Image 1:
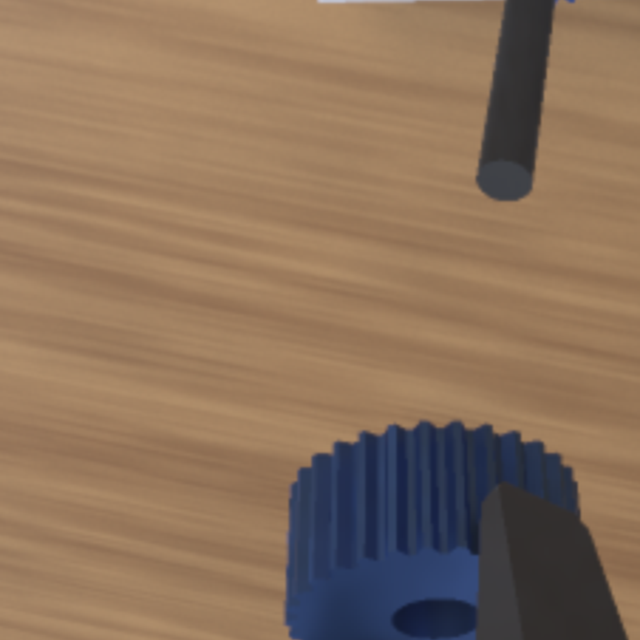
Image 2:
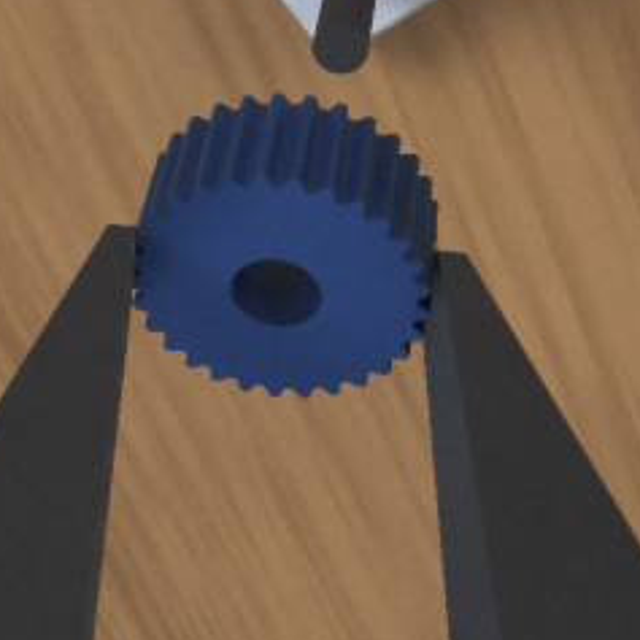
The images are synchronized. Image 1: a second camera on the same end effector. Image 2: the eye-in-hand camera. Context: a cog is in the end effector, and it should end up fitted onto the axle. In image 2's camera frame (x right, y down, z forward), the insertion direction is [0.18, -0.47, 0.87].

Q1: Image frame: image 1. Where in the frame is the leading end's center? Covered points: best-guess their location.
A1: [433, 495]

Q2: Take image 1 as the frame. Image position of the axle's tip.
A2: [504, 181]

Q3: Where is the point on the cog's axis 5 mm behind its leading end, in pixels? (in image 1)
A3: [435, 557]

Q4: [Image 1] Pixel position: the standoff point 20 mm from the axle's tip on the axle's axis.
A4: [480, 347]

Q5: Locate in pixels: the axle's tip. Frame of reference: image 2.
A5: [340, 48]

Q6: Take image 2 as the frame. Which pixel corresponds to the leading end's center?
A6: [292, 207]

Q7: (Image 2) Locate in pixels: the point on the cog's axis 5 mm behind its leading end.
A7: [284, 250]

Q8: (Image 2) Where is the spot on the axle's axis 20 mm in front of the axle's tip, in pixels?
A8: [323, 142]

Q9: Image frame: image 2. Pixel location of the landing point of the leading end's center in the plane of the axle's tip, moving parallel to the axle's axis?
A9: [327, 32]

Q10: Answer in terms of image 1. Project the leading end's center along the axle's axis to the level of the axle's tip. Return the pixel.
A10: [483, 181]

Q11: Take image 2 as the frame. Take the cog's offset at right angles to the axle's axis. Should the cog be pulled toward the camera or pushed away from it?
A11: pushed

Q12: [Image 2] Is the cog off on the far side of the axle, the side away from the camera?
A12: No

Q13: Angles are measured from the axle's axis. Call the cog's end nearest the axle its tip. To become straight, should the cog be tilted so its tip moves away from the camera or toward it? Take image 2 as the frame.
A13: It should be tilted so its tip moves away from the camera.

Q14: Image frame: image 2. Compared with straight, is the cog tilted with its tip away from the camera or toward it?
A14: It's tilted with its tip toward the camera.

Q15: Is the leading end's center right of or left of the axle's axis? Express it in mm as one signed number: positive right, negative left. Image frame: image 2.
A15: -1.5
